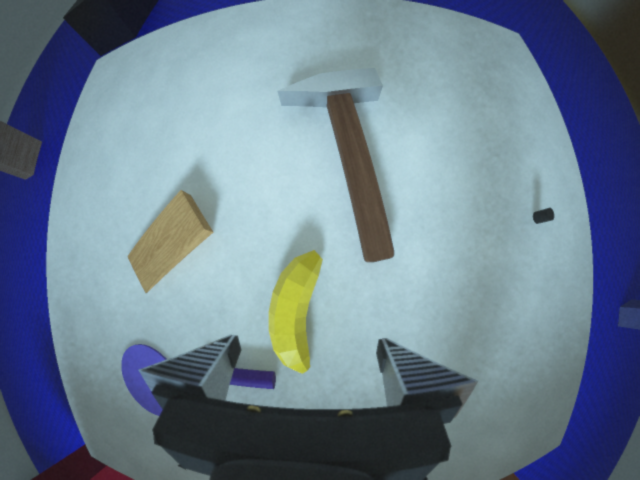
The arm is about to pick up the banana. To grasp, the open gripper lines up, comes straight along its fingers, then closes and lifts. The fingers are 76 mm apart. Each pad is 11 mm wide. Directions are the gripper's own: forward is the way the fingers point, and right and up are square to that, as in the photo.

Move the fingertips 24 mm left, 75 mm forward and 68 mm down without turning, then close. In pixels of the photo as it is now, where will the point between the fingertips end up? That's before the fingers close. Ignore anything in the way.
(288, 343)

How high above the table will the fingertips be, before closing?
8 mm

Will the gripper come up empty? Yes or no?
No

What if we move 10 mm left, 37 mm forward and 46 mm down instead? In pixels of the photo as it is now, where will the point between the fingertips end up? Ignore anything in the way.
(298, 356)

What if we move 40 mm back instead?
(302, 408)

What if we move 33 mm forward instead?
(310, 312)

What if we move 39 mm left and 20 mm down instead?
(244, 366)

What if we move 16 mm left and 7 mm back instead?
(275, 354)

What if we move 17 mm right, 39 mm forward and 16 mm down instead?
(335, 325)

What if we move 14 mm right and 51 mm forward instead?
(331, 297)

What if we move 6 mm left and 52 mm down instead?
(301, 399)
